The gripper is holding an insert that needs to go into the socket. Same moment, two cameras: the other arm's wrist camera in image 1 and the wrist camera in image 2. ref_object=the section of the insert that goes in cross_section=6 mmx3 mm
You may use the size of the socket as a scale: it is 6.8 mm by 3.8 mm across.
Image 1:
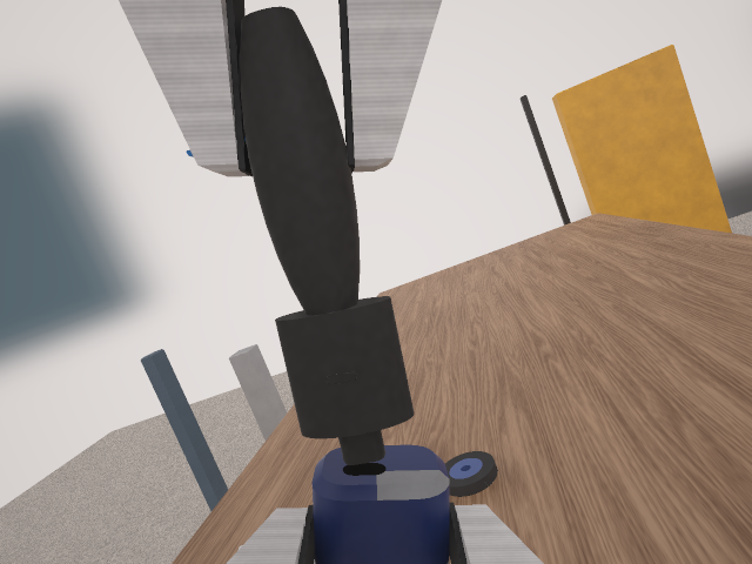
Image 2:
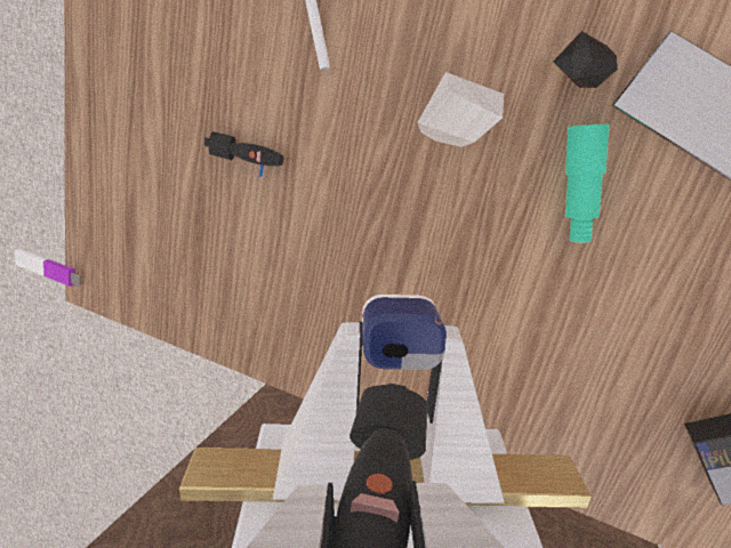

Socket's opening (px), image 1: (364, 469)
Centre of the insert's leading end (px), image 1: (365, 458)
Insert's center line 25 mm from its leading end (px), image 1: (326, 283)
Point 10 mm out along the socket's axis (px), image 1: (363, 407)
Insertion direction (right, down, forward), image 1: [0.02, 0.99, 0.12]
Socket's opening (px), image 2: (395, 350)
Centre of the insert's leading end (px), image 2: (396, 389)
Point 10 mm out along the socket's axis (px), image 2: (398, 369)
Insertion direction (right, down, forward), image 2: [-0.03, -0.29, 0.96]
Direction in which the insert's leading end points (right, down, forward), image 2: [0.15, -0.28, 0.95]
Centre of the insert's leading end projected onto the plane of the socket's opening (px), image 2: (394, 377)
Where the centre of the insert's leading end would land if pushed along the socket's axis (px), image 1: (365, 496)
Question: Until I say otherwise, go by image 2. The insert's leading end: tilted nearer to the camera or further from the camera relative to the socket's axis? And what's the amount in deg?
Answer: 3 deg further
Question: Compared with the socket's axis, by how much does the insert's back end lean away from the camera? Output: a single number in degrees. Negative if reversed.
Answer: -3
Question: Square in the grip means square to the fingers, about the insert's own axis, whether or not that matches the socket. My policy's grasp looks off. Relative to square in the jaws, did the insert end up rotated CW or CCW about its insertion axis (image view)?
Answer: CW
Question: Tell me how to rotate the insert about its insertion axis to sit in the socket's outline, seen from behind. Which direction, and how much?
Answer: Counterclockwise, 5 degrees
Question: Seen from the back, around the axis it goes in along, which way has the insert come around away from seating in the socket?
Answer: Clockwise
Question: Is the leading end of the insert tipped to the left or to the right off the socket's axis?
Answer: Right
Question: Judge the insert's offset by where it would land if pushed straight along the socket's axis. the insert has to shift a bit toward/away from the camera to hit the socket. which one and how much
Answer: toward, 7.6 mm
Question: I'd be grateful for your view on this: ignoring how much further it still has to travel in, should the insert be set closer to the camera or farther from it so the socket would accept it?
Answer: closer
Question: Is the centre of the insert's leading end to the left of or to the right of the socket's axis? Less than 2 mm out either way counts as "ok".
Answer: ok
